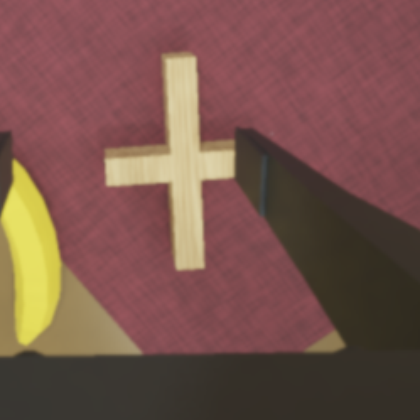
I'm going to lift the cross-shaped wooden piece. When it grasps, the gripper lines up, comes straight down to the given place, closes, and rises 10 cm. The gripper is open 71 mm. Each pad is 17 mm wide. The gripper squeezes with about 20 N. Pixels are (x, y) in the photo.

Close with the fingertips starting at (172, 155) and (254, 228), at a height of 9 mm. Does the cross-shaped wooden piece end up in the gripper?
No
